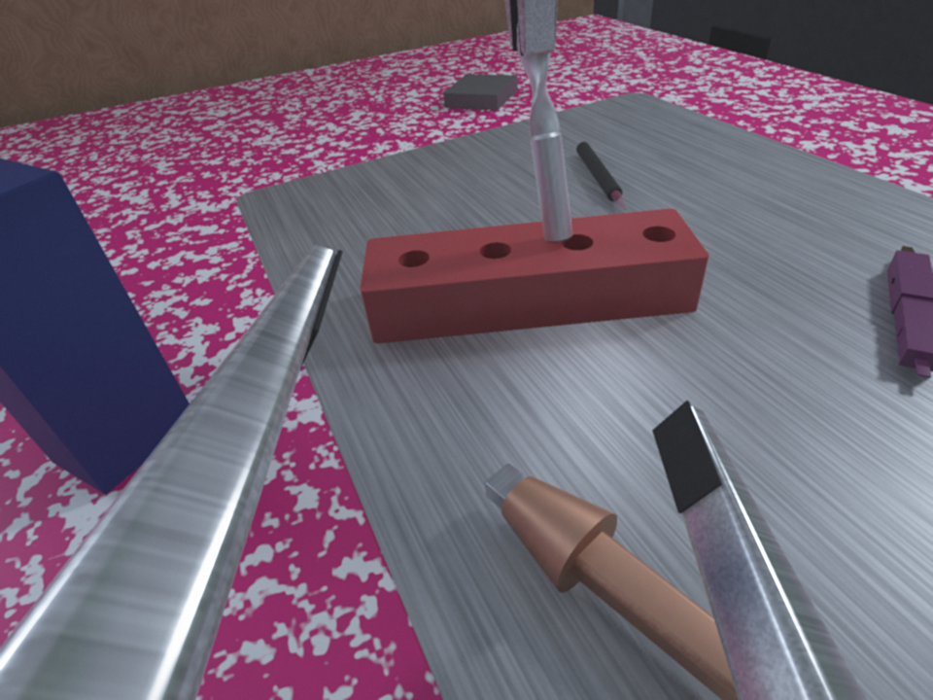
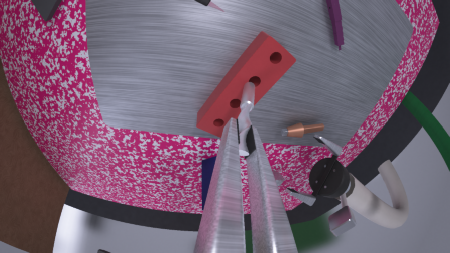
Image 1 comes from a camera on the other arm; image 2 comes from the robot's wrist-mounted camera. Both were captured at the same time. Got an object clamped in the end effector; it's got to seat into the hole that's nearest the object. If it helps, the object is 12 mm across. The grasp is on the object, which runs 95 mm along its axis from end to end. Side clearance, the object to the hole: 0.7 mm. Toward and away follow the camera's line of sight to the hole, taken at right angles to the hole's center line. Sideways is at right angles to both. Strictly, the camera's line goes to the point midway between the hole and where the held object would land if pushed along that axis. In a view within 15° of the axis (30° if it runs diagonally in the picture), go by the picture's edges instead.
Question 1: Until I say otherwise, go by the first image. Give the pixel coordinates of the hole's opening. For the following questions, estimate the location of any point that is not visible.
(577, 242)
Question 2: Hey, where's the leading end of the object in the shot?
(558, 239)
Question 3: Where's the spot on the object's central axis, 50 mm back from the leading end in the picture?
(542, 113)
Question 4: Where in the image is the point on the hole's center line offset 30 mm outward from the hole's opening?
(580, 174)
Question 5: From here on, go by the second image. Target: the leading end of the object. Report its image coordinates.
(249, 86)
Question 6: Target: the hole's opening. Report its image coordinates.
(254, 81)
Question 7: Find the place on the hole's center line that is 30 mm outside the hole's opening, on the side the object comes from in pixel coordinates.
(261, 96)
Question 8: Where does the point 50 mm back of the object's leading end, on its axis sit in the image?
(246, 112)
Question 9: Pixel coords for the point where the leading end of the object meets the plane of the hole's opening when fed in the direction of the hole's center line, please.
(249, 85)
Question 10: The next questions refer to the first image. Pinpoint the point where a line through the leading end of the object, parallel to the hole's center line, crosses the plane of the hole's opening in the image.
(558, 242)
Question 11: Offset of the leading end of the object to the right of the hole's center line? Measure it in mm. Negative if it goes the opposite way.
-8
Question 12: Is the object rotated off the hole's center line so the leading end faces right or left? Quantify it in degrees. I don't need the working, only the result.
Right, 9°
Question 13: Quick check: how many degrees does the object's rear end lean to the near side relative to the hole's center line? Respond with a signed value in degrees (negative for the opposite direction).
-13
